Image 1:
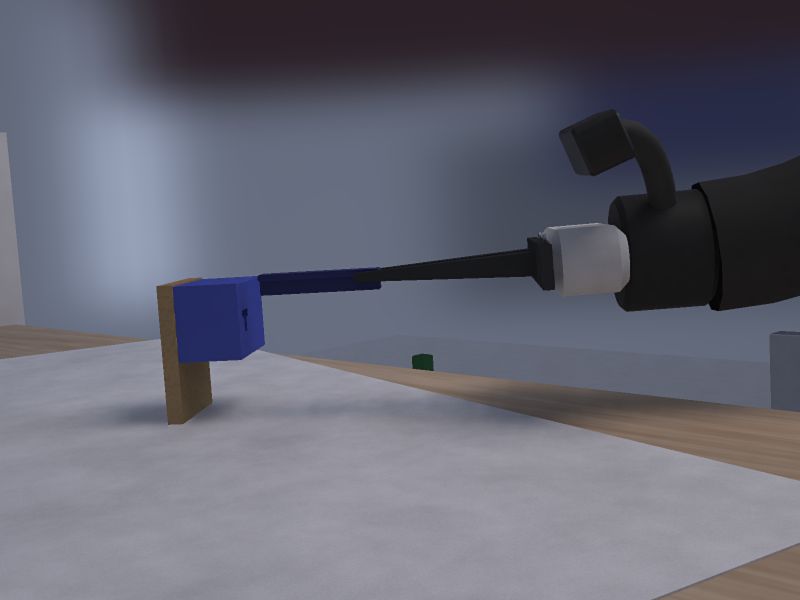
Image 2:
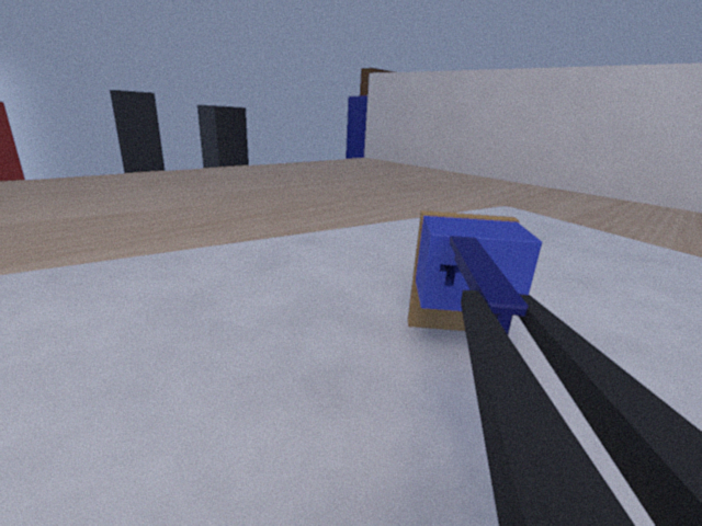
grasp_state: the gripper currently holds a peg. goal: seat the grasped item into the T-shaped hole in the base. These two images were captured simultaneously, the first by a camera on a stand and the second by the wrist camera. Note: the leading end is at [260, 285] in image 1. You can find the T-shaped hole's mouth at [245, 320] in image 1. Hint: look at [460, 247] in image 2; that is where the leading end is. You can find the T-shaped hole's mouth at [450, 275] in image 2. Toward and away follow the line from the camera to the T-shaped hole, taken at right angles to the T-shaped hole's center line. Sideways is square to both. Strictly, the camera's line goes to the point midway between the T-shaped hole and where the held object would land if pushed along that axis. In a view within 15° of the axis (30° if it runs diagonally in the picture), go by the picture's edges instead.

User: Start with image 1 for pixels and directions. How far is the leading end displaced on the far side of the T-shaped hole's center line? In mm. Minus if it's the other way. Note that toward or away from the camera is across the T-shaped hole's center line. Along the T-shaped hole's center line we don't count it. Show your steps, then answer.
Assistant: Image 1: leading end at [260, 285], T-shaped hole at [245, 320]
Image 2: leading end at [460, 247], T-shaped hole at [450, 275]
Let g be the gap along the axis, d the offset away from image 1's camera, and s the offset downward in image 1
s ≈ -18.9 mm
In image 1 it looks 9.0 mm out along the axis: 0.97 g + 0.25 d = 9.0
In image 2 it looks 9.4 mm across the axis (right is positive): 0.83 d - 0.56 s = 9.4
Solving: g = 9.6 mm, d = -1.4 mm
Answer: -1.4
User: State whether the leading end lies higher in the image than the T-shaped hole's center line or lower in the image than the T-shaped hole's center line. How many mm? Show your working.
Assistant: Leading end at [260, 285], T-shaped hole at [245, 320]
Gap along the axis ≈ 9.8 mm
Pushed straight in, it lands at [242, 286]
Its miss has a component of 34.2 px toward the top of the picture
Scale that way ≈ 1.81 px/mm
Offset = 34.2 / 1.81 = 18.9 mm
Answer: higher, 18.9 mm
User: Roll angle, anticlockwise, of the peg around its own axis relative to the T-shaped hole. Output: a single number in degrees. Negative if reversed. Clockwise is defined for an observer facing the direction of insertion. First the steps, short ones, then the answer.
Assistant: Across its leading end, its midline runs from [259, 275] to [260, 294]
Matched to the T-shaped hole, that would run from [259, 275] to [260, 294]
So it's rolled about 0°
Answer: 0
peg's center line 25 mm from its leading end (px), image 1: [304, 282]
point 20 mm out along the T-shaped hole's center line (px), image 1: [280, 318]
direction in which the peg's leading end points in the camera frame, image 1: [-0.99, 0.05, 0.10]
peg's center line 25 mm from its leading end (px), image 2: [472, 268]
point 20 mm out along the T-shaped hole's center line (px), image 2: [458, 293]
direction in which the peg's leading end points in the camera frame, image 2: [0.06, -0.37, 0.93]
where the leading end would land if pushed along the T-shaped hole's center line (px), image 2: [456, 241]
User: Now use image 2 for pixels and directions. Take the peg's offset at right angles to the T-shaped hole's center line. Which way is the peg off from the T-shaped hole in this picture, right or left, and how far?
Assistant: Right, 10.3 mm
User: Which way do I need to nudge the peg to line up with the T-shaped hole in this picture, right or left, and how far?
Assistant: Left, 10.3 mm
